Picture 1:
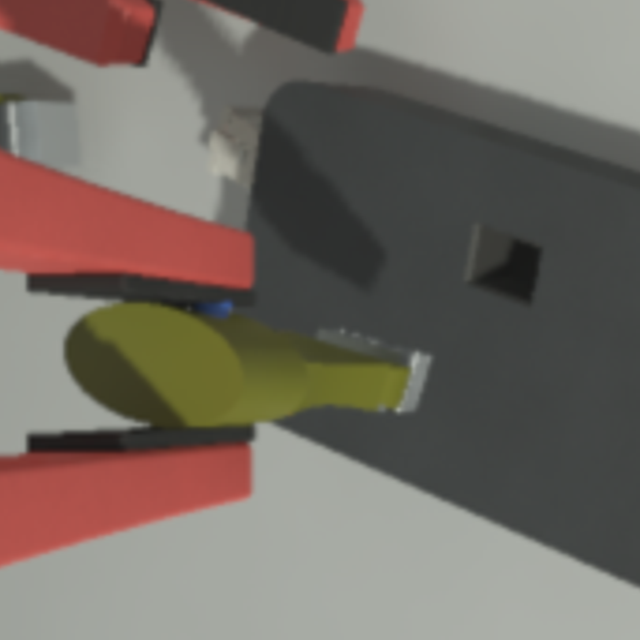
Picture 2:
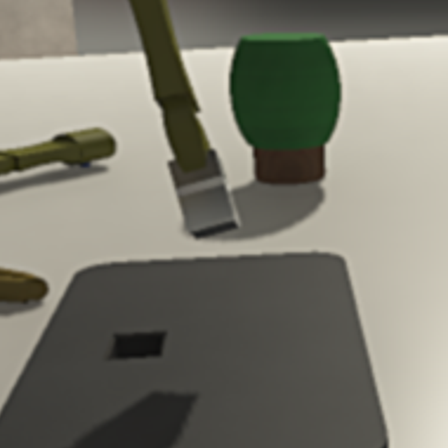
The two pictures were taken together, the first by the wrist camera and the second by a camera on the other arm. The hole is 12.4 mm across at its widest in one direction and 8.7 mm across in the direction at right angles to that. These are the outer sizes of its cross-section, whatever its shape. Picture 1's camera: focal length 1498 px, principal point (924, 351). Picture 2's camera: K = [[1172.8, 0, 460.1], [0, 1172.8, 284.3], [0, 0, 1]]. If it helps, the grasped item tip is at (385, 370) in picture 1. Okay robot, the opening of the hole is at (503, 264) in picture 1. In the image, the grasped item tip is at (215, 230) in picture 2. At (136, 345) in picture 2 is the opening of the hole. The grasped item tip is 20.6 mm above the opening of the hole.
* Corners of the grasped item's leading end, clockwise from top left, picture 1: (355, 333), (430, 356), (414, 408), (339, 385)
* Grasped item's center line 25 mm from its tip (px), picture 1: (314, 369)
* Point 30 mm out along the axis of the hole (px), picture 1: (356, 273)
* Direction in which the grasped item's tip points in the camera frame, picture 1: [0.00, 0.02, 1.00]
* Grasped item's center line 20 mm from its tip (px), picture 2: (183, 121)
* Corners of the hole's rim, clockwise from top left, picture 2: (115, 335), (163, 332), (158, 355), (106, 359)
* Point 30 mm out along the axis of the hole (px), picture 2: (119, 180)
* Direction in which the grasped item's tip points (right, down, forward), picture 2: [0.29, 0.96, -0.04]
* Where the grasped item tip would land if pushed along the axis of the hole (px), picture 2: (223, 340)
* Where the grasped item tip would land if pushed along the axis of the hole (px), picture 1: (482, 357)
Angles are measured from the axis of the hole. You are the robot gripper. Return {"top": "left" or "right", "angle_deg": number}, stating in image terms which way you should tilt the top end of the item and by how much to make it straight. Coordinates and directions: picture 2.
{"top": "right", "angle_deg": 11}
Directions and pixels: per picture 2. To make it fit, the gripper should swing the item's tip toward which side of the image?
Left
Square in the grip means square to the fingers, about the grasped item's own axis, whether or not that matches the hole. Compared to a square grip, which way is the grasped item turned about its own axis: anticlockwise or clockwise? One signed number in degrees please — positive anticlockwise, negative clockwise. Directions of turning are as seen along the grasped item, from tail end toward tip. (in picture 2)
-18
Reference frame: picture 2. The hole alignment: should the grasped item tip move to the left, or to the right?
Left
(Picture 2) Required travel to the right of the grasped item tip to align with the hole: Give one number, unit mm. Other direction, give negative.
-15.2
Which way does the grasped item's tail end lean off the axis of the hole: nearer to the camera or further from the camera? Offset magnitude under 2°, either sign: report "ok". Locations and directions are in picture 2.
Further
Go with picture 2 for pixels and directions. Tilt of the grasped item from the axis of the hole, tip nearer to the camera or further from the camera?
Nearer
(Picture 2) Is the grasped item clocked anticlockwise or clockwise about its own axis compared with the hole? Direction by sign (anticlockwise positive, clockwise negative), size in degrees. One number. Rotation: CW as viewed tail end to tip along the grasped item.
0
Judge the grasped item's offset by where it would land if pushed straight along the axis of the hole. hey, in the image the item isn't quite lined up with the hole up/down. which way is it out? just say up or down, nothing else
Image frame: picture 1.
down
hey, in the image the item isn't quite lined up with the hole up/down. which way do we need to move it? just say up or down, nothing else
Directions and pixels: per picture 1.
up
